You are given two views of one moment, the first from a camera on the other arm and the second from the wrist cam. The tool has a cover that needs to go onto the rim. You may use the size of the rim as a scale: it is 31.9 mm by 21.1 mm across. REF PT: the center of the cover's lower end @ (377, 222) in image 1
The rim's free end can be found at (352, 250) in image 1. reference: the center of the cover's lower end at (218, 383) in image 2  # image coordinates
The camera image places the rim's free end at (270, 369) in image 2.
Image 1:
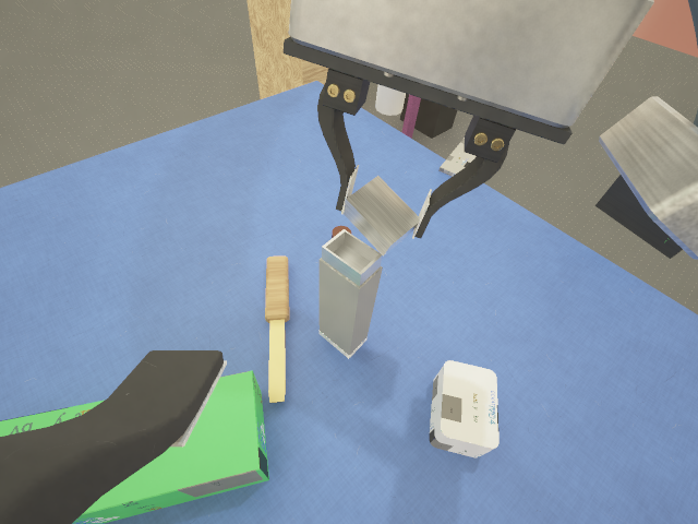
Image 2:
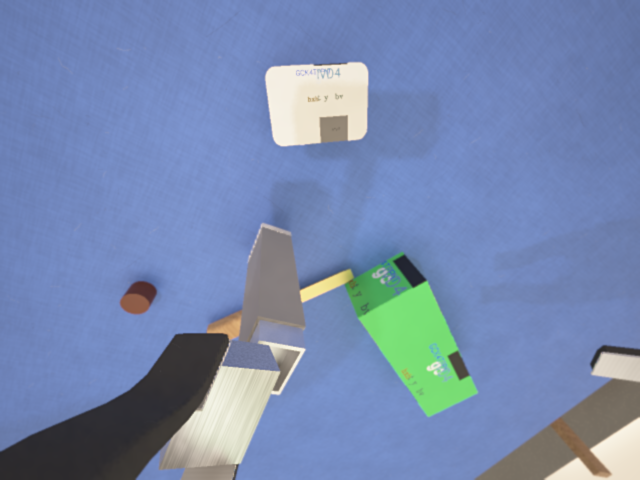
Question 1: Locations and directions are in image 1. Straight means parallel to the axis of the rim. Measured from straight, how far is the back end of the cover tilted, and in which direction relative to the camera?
17°, toward the camera
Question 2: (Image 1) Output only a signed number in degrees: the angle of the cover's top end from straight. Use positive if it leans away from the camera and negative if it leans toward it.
-17
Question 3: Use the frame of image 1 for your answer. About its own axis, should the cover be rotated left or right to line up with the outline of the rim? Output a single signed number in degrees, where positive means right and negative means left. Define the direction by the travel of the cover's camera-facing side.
4
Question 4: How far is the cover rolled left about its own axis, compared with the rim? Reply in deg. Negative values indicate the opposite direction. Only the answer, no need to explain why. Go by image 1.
4
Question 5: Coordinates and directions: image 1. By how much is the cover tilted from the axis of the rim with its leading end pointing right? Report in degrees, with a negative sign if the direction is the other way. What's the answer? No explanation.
-9
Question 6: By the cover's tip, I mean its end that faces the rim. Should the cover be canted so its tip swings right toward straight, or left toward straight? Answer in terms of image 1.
Right
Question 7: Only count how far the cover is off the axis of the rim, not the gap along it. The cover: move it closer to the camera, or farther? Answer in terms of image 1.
Closer
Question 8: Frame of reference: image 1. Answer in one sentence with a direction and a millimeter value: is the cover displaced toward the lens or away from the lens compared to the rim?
It is displaced 17.0 mm away from the lens.
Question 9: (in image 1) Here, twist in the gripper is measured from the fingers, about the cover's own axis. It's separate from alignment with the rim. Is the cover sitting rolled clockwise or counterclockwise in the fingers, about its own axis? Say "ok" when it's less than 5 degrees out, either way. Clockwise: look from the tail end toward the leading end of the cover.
Clockwise
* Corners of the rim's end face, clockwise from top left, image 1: (321, 246), (343, 229), (382, 255), (361, 274)
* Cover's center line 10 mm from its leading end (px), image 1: (381, 214)
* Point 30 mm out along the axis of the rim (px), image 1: (355, 215)
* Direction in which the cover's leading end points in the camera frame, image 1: [-0.17, 0.34, 0.93]
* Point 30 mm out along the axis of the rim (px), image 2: (270, 444)
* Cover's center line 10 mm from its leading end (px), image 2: (221, 403)
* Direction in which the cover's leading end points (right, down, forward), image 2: [-0.41, -0.25, 0.88]
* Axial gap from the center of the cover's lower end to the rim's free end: 10.9 mm
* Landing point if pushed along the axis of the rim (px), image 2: (222, 359)
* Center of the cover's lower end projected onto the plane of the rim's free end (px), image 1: (375, 234)
